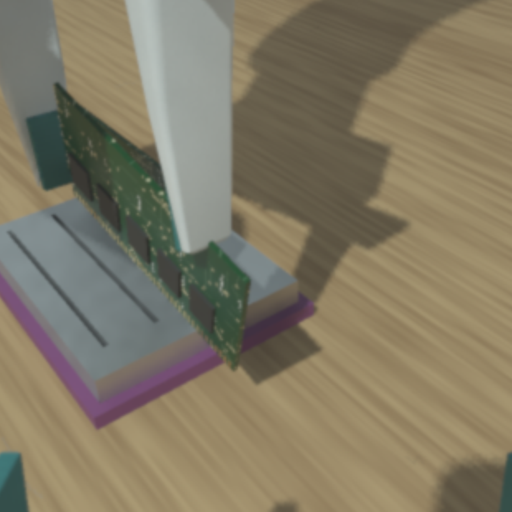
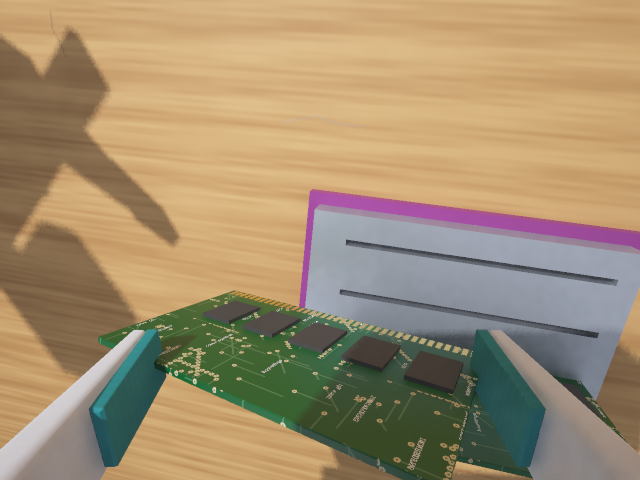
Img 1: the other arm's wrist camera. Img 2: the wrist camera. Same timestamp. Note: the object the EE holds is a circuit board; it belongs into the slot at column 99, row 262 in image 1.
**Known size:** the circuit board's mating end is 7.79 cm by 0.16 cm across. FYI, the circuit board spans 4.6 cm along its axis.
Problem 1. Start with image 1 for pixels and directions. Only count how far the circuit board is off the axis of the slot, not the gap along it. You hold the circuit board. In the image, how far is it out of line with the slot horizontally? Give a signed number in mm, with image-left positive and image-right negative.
-14.8 mm
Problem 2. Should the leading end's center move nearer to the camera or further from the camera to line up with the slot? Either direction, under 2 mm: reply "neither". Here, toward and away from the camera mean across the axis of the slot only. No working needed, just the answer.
Further
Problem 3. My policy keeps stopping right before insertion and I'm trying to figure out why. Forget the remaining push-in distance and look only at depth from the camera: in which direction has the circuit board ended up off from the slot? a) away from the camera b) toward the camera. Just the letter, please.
b
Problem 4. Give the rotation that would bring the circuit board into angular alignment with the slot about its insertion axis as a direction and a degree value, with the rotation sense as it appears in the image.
clockwise 5 deg
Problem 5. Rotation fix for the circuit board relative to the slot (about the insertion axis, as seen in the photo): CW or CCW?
CW
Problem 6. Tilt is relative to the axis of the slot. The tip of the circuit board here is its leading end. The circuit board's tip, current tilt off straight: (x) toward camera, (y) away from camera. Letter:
y
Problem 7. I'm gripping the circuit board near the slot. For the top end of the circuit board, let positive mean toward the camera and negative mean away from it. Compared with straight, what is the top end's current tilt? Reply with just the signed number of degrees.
21
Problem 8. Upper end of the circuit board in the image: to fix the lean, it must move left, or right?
left
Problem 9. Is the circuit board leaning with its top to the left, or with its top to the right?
Top to the right
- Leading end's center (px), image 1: (150, 276)
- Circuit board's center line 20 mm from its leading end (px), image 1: (148, 237)
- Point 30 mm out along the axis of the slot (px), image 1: (83, 186)
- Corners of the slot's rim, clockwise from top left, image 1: (52, 217), (56, 215), (157, 318), (151, 320)
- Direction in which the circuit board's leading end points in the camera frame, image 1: [-0.10, 0.55, 0.83]
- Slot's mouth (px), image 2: (462, 312)
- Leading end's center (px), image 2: (337, 318)
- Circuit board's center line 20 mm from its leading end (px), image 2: (300, 343)
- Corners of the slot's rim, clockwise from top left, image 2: (344, 289), (593, 332), (591, 337), (343, 295)
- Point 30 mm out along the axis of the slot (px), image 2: (486, 371)
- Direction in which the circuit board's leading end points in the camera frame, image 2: [0.49, -0.11, 0.86]
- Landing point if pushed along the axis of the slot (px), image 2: (343, 295)
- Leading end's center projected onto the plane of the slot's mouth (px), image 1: (157, 318)
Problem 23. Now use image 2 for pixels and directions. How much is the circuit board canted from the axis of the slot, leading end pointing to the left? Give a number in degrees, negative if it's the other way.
-18
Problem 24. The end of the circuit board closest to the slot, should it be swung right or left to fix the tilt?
It should be swung left.
